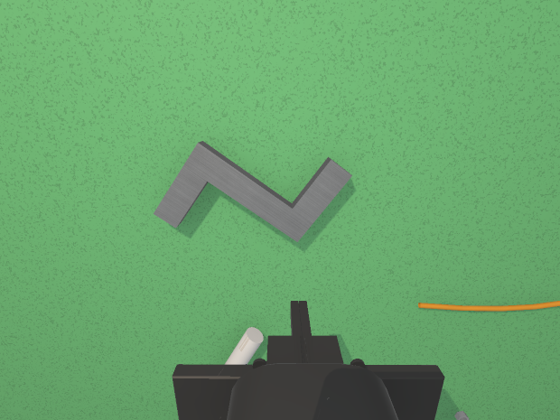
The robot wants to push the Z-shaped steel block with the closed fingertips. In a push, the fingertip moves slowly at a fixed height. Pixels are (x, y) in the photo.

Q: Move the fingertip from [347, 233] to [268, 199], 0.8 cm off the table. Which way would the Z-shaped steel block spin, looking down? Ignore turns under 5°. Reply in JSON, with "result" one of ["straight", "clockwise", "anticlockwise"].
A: {"result": "straight"}
